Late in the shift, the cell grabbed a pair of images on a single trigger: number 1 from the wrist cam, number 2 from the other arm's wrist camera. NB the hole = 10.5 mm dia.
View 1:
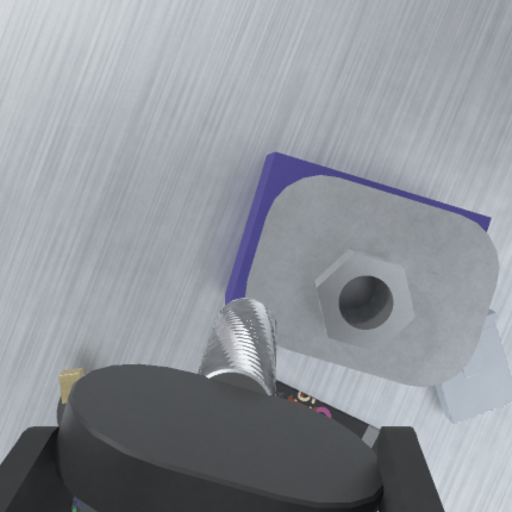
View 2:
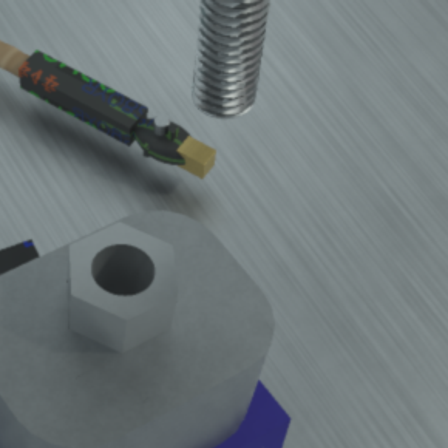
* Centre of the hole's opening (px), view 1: [366, 302]
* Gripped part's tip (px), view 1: [245, 326]
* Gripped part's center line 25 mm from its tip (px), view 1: [236, 382]
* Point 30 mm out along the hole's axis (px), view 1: [390, 335]
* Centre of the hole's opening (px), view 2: [123, 269]
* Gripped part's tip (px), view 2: [223, 98]
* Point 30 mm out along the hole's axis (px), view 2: [140, 138]
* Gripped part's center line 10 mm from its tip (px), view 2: [229, 45]
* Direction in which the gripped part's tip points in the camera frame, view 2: [-0.01, 0.54, 0.84]
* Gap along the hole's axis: 21.8 mm
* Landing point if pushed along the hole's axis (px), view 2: [202, 193]
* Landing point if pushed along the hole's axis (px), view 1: [251, 304]

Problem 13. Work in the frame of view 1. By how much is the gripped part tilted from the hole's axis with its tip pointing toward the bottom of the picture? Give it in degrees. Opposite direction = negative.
-4

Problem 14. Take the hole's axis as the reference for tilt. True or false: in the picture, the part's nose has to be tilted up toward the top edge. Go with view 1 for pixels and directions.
False

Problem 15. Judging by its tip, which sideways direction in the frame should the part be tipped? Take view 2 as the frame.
Left

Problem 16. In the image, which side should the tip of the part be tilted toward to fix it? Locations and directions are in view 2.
Left
